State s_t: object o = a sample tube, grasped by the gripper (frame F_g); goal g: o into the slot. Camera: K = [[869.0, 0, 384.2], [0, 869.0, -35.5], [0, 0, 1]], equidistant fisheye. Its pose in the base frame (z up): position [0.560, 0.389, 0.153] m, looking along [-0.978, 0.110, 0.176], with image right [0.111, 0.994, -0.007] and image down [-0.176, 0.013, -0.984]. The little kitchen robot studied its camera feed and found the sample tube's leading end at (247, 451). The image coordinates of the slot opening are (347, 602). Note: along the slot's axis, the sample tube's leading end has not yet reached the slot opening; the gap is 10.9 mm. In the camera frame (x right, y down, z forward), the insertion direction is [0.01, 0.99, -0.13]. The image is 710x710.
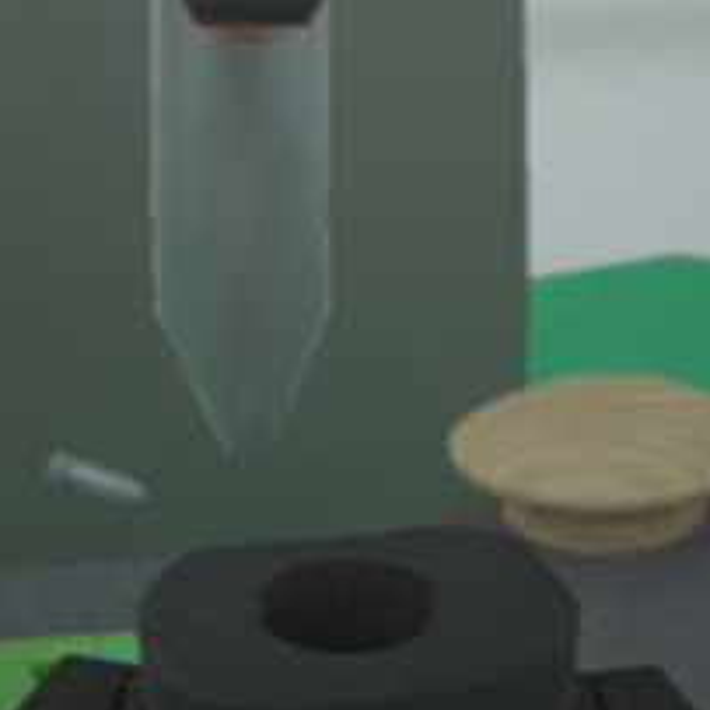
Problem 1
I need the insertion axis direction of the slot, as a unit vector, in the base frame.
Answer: [-0.04, 0.00, -1.00]
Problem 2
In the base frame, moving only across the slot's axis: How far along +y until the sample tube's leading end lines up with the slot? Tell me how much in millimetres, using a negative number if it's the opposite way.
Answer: 6.3
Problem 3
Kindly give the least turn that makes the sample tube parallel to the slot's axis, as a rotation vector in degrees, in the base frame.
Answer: [0, 0, 0]
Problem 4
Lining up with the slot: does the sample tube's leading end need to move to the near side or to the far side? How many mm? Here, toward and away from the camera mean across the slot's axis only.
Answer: 3.3 mm to the near side
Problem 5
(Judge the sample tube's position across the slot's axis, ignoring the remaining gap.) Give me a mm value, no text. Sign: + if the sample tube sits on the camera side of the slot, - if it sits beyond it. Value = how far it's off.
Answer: -3.3
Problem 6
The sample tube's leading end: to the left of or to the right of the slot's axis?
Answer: Left
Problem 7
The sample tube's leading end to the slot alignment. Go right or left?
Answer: Right
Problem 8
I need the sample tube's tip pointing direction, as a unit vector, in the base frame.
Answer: [-0.04, 0.00, -1.00]
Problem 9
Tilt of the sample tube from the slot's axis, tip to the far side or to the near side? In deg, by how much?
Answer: 0 degrees
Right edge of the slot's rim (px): (439, 596)
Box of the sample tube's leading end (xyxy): [227, 443, 268, 459]
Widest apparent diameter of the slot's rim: 186 px
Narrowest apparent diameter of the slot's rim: 96 px
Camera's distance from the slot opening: 6.5 cm
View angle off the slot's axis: 56 degrees
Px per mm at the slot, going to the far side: 7.6
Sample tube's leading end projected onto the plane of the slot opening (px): (255, 580)
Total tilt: 0 degrees
